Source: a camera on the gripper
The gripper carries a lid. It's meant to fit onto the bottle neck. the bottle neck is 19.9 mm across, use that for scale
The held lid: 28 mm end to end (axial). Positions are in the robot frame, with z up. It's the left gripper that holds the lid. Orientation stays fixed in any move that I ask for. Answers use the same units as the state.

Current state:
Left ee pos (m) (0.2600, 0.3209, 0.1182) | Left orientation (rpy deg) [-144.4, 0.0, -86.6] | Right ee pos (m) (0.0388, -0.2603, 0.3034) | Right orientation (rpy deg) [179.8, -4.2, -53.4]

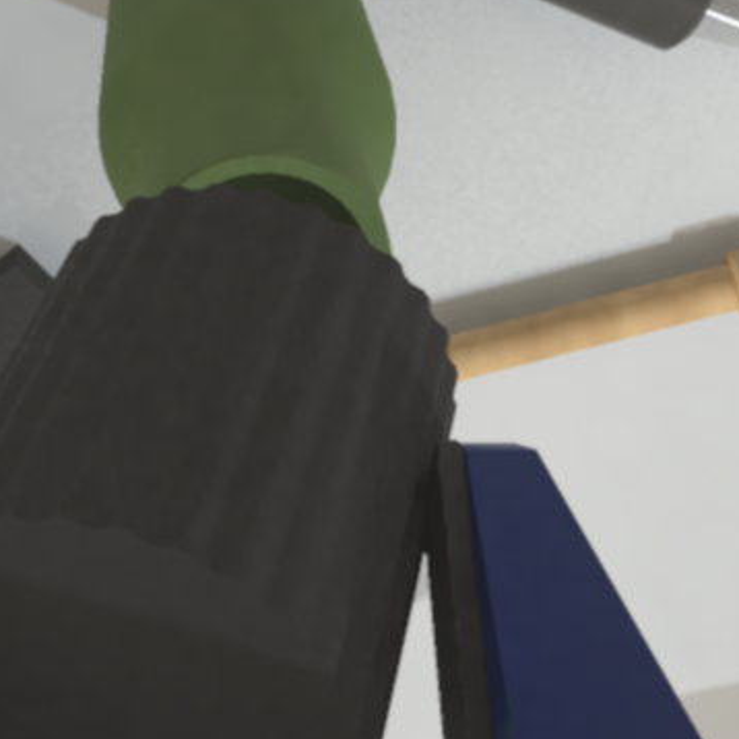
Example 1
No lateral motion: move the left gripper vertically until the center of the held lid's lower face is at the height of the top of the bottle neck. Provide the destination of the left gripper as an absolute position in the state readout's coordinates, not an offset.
(0.2600, 0.3209, 0.0981)
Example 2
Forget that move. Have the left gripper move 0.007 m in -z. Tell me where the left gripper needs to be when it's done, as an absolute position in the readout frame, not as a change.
(0.2600, 0.3209, 0.1112)
